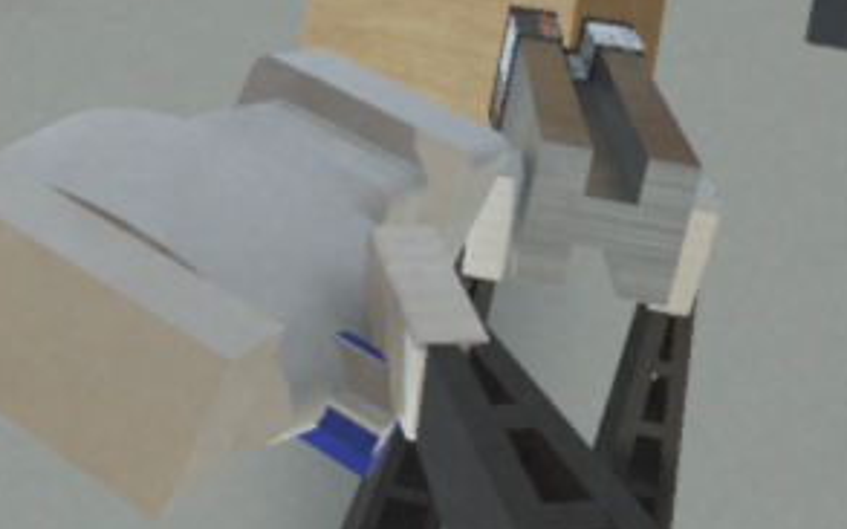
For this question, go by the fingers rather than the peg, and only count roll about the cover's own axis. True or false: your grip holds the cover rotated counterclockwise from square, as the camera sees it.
False
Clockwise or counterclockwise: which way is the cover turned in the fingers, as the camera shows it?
clockwise
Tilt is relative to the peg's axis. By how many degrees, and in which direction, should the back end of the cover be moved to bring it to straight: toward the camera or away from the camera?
12°, away from the camera
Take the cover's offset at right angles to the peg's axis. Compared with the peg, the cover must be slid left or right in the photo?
Right
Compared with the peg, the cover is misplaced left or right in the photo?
Left
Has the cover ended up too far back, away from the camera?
No
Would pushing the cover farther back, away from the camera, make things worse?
No
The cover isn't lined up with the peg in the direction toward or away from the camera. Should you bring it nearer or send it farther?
Farther
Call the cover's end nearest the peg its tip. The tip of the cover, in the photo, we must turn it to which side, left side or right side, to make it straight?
left
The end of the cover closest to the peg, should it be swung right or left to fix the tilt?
It should be swung left.
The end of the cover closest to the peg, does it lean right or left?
It leans right.
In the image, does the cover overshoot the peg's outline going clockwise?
Yes.
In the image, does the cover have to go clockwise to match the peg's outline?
No.
